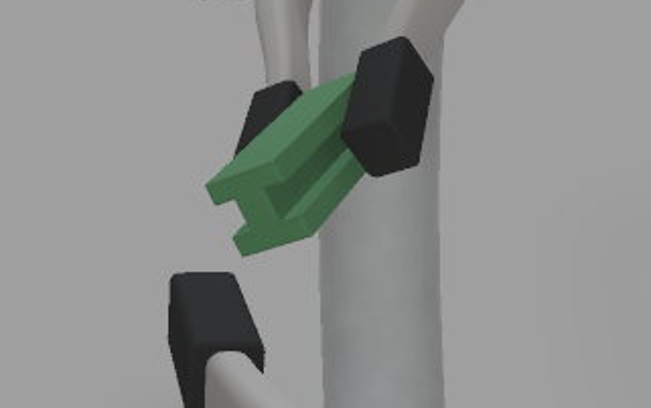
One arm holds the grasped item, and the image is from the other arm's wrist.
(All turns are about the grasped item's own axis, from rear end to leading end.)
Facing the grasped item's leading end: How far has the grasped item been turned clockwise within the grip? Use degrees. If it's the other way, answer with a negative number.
-1
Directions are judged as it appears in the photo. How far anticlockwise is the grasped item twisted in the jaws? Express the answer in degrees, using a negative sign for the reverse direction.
1
